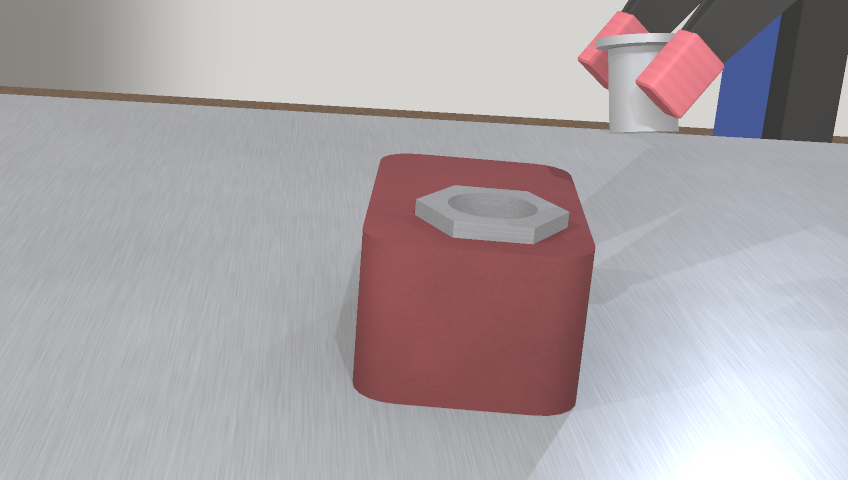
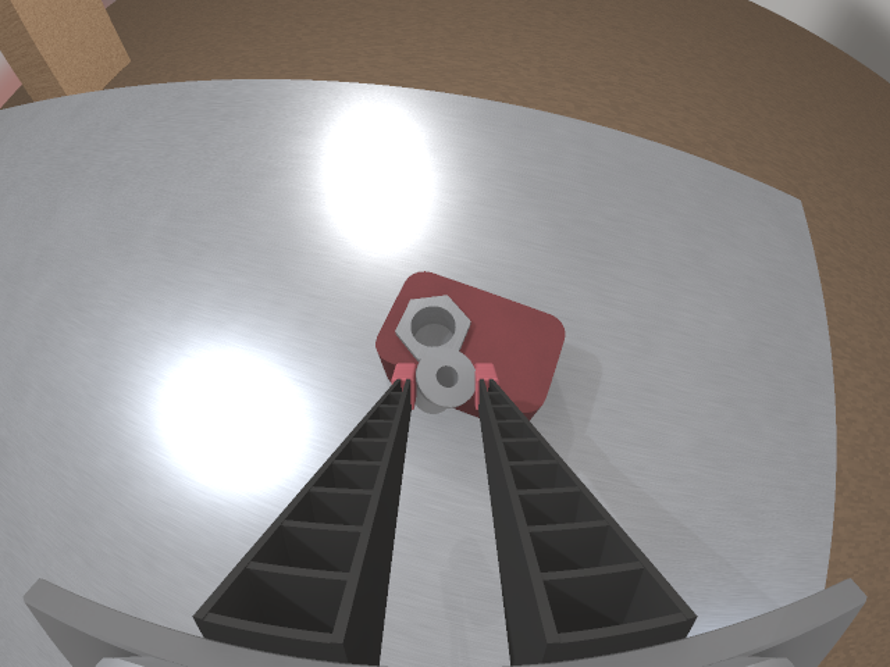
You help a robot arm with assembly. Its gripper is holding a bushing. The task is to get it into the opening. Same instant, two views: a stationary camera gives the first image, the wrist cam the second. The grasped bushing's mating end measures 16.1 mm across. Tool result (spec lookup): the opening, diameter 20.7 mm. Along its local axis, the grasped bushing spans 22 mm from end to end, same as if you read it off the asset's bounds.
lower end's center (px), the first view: (643, 132)
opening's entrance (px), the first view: (492, 205)
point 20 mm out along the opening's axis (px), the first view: (501, 119)
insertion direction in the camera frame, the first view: [-0.08, 0.95, 0.30]
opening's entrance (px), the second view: (433, 326)
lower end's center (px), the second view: (432, 394)
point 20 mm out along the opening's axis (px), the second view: (432, 305)
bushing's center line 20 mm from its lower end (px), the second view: (445, 378)
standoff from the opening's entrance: 16.9 mm
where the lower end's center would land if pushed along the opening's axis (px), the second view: (433, 405)
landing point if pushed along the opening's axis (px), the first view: (634, 201)

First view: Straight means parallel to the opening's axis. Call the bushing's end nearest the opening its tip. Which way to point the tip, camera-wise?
Away from the camera.

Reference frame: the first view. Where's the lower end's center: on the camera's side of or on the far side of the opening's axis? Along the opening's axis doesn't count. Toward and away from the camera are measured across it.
far side

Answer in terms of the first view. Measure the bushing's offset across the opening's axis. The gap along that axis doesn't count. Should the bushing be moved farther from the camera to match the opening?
No

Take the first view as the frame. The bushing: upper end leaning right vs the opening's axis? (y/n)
no

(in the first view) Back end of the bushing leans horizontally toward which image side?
Left

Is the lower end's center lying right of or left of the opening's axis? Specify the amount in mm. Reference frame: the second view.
left, 2.4 mm

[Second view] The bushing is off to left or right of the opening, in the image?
Left
